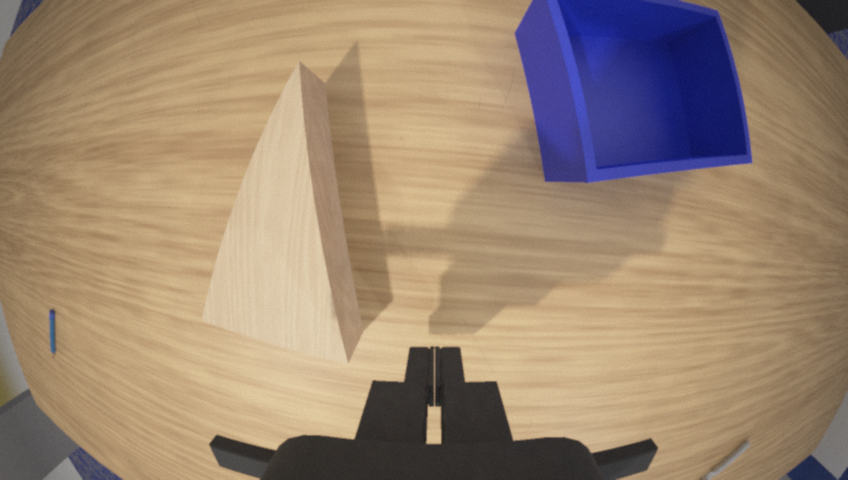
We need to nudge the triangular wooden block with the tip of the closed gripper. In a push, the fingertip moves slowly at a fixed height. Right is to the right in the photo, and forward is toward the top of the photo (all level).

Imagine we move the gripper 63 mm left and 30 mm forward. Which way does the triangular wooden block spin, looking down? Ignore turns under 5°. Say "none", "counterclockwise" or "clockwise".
clockwise

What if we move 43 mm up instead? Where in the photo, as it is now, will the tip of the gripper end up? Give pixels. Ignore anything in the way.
[434, 416]

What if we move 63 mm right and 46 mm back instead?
[549, 420]

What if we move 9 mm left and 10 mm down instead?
[416, 345]

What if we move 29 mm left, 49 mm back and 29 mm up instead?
[371, 468]

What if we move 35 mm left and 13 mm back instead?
[362, 374]
